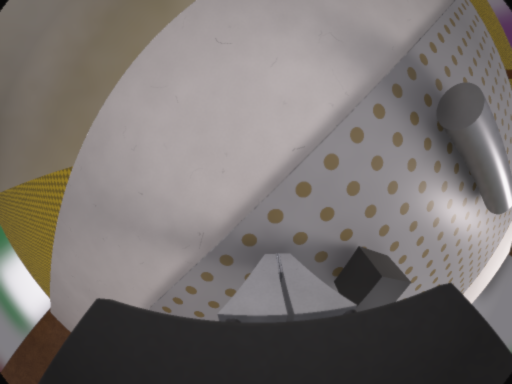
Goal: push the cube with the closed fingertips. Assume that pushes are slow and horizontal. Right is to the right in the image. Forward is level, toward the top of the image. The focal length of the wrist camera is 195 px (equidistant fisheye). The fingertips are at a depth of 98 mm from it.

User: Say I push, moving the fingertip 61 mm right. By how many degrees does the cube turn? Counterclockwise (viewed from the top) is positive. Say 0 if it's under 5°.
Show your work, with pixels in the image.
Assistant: The push goes from [276, 263] to [375, 255].
In the image, it goes mostly right.
The center of mass is at [371, 283]. Projected to the push's height, it's at [365, 273].
The push's line passes above the center of mass.
Pushing right, above the center of mass, turns it clockwise.
Answer: -51

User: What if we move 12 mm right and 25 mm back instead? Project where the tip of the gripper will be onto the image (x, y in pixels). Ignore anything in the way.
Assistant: [294, 293]

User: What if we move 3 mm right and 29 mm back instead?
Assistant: [278, 299]

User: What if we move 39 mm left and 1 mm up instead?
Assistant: [205, 263]

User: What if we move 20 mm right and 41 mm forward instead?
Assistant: [323, 190]

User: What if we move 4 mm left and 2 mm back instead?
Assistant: [269, 266]
